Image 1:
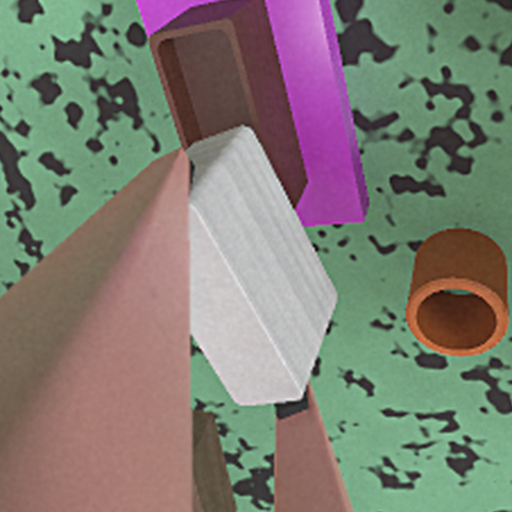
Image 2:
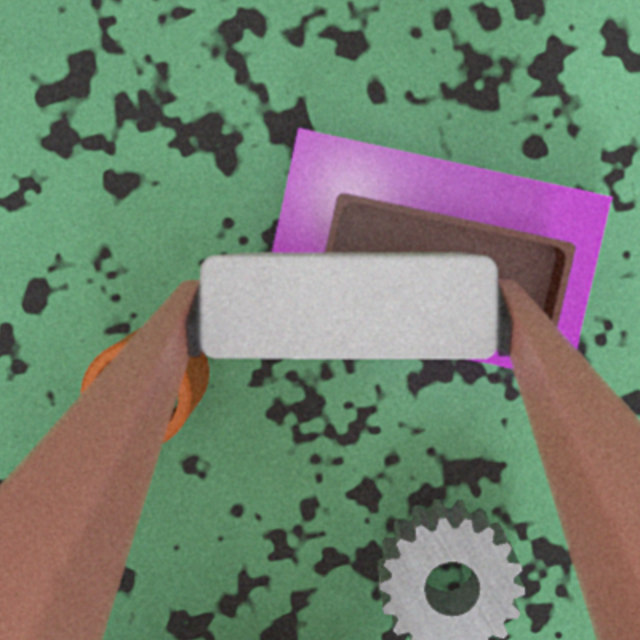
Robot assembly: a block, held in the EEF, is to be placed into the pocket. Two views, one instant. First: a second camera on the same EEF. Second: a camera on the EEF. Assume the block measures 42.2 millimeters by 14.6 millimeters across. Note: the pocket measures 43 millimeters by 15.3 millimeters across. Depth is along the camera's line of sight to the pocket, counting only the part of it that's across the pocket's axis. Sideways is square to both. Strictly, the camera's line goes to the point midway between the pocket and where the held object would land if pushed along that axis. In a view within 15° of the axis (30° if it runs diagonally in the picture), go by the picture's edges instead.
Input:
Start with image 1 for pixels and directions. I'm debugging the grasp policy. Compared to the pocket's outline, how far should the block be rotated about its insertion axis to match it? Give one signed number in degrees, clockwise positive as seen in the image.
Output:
12°
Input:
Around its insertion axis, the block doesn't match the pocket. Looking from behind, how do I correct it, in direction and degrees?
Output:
Clockwise by 12°
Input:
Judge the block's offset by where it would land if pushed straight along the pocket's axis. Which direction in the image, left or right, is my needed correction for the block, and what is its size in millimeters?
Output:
Left, 17.3 mm
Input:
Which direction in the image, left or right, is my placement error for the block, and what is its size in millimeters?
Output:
Right, 17.3 mm
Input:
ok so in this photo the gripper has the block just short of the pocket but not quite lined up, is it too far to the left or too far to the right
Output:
too far to the right
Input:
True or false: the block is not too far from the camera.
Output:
False
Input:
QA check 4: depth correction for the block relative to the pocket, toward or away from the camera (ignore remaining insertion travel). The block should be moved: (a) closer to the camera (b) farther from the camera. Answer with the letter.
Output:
a
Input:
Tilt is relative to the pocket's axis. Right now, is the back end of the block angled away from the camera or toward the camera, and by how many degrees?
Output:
Away from the camera, 3 degrees
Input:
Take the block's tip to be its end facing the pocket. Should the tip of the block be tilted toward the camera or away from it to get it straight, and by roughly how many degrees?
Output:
Away from the camera, 3°
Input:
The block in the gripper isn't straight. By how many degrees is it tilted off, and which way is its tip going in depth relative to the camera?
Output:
3°, tip toward the camera
